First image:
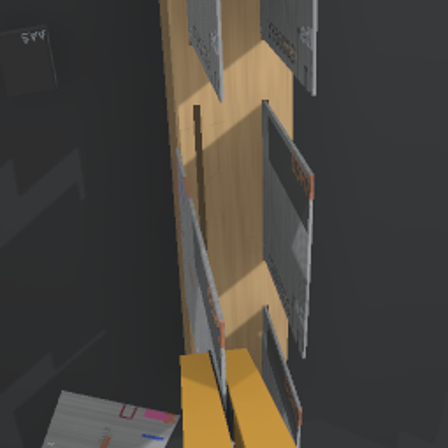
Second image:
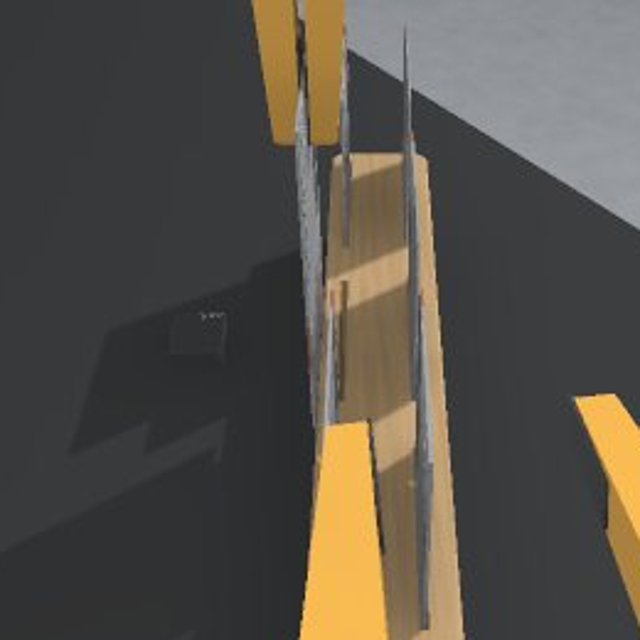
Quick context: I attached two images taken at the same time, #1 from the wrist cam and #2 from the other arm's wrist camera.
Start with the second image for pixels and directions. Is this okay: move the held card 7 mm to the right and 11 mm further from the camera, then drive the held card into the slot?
Yes. It's already straight, so go ahead.
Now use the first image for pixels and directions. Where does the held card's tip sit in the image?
x=182, y=227
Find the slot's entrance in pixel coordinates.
x=201, y=190
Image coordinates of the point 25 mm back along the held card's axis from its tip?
x=191, y=270
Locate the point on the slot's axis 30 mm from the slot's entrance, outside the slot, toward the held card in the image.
x=215, y=238
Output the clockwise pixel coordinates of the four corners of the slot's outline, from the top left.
x=192, y=106, x=200, y=105, x=208, y=265, x=201, y=266
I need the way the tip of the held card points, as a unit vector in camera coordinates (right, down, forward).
[-0.10, -0.58, 0.81]
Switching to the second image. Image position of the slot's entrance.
x=342, y=336
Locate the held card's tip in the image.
x=318, y=360
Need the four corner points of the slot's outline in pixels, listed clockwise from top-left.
x=341, y=280, x=348, y=280, x=344, y=400, x=336, y=400
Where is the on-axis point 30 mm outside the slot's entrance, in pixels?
x=339, y=251
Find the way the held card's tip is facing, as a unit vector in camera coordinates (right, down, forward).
[-0.02, 0.76, 0.65]
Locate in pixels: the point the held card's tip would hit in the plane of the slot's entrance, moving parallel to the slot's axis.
x=318, y=363
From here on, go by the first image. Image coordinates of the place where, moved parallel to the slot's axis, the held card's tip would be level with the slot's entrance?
x=182, y=226
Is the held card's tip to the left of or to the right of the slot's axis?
left
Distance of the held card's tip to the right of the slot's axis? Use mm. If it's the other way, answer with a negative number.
-8
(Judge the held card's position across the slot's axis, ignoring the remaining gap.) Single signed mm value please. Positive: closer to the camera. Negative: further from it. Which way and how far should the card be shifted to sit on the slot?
11
